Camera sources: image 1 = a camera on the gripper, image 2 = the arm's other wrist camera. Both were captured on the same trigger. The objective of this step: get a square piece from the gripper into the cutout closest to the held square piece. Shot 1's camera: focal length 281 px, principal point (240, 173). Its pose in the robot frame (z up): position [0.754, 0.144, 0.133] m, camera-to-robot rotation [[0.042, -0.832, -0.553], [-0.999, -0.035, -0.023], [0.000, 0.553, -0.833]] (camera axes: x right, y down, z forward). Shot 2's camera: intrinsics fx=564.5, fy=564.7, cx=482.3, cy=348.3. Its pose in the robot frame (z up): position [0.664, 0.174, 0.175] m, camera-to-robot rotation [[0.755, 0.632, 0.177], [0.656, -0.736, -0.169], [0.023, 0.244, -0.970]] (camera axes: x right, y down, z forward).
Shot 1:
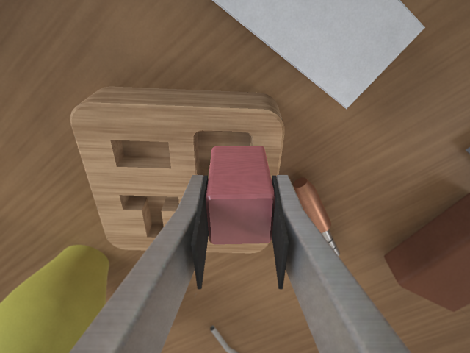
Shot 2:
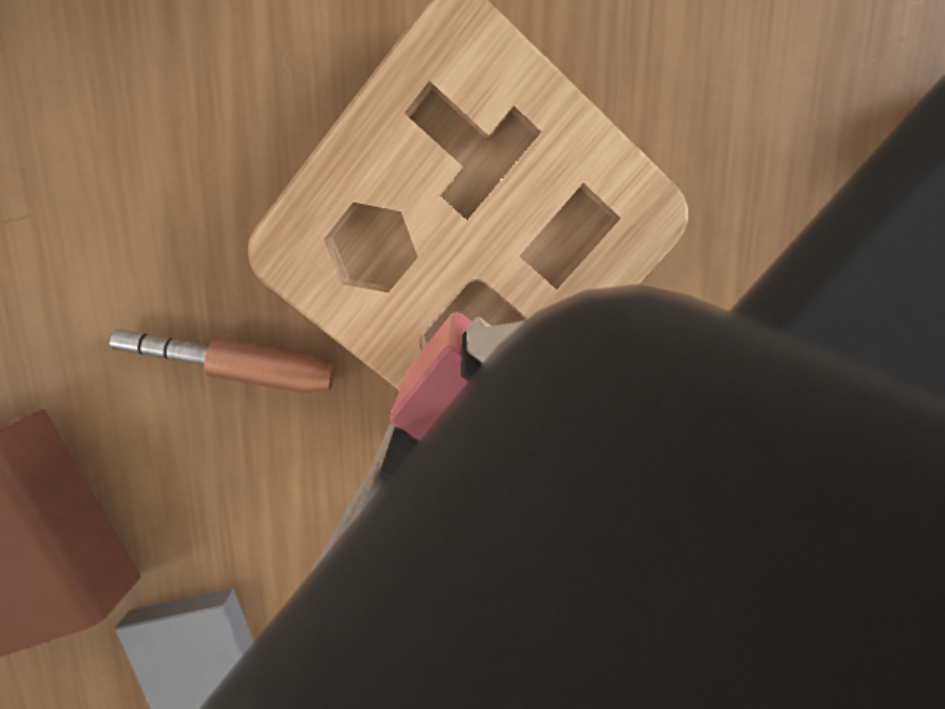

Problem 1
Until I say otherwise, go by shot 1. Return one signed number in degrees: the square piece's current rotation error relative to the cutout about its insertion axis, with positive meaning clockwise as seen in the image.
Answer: -2
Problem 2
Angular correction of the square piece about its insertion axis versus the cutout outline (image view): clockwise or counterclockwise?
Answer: clockwise
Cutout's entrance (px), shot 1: (223, 157)
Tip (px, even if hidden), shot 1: (238, 167)
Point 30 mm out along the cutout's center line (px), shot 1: (219, 199)
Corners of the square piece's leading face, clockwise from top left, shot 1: (213, 147), (262, 146), (260, 186), (216, 186)
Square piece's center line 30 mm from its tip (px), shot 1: (240, 214)
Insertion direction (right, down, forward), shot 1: [0.00, -0.55, 0.83]
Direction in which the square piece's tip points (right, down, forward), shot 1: [-0.03, -0.55, 0.84]
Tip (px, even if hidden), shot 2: (462, 364)
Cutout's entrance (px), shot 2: (479, 339)
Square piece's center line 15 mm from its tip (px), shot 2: (461, 383)
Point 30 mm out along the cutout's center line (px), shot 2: (481, 369)
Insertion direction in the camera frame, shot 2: [-0.02, -0.24, 0.97]
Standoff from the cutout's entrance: 7.8 mm
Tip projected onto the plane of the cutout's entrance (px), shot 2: (463, 357)
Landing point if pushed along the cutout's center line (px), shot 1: (238, 158)
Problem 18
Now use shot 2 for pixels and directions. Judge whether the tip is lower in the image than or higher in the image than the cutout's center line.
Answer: Lower
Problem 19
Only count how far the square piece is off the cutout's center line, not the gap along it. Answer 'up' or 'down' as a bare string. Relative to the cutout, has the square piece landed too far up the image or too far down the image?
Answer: down
